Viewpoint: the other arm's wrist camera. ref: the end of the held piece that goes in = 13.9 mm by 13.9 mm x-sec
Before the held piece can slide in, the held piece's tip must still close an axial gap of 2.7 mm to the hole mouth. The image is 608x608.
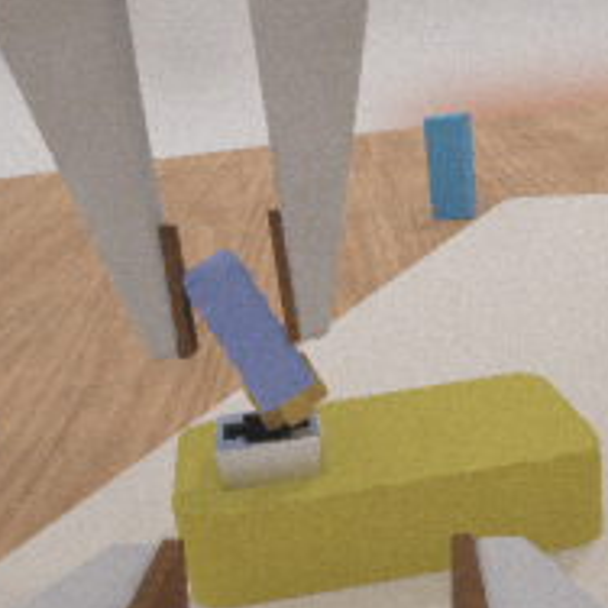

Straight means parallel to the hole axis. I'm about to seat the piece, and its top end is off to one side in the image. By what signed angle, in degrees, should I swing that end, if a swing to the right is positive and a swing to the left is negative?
22°
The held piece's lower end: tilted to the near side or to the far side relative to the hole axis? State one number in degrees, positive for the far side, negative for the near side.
+1
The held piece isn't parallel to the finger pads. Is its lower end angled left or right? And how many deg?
22 degrees right
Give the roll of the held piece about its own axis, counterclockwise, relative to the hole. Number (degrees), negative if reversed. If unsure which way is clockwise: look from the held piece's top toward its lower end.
+8
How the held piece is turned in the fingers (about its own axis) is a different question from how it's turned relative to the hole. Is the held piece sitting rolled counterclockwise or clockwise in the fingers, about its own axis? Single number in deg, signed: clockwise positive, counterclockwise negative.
-10
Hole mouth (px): (266, 425)
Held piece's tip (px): (298, 409)
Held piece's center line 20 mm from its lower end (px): (244, 325)
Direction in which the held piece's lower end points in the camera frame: [0.47, 0.77, 0.43]
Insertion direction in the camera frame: [0.11, 0.91, 0.41]
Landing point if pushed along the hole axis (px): (300, 422)
